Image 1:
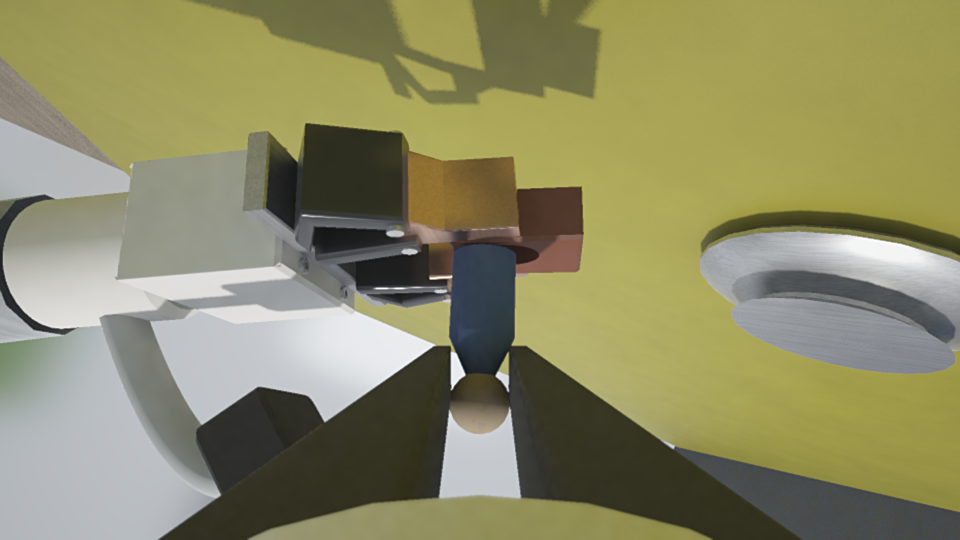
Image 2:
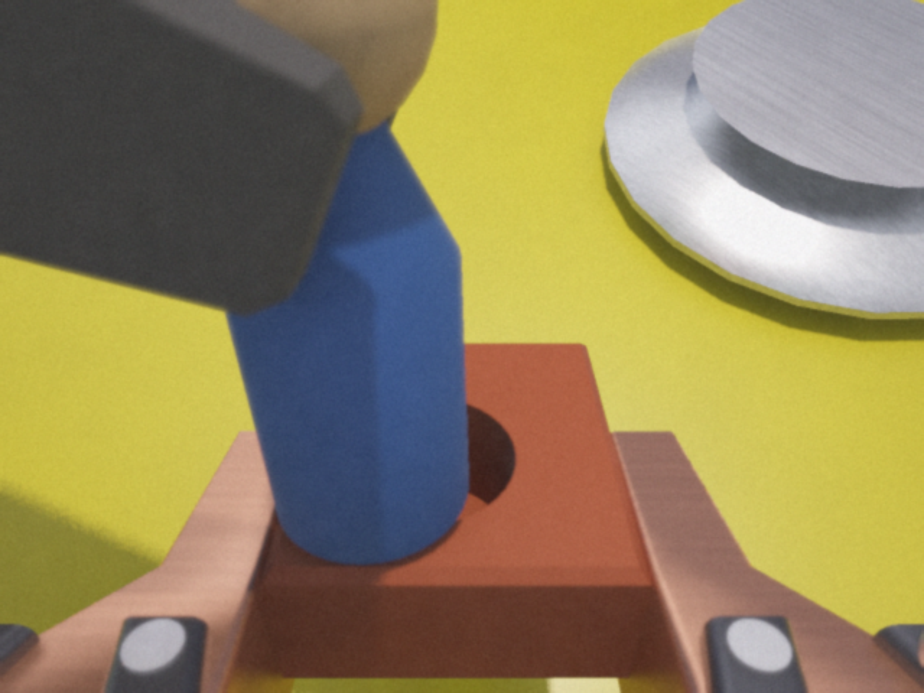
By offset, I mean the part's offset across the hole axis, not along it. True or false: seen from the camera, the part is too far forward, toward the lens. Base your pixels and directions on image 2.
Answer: True
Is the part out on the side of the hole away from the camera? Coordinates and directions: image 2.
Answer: No
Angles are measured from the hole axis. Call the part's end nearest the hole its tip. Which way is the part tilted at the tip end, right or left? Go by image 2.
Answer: Right
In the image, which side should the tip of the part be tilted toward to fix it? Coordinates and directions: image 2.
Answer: Left
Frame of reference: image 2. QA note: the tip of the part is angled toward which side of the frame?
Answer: Right
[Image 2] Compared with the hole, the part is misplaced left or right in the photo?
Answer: Left
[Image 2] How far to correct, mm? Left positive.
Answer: -5 mm
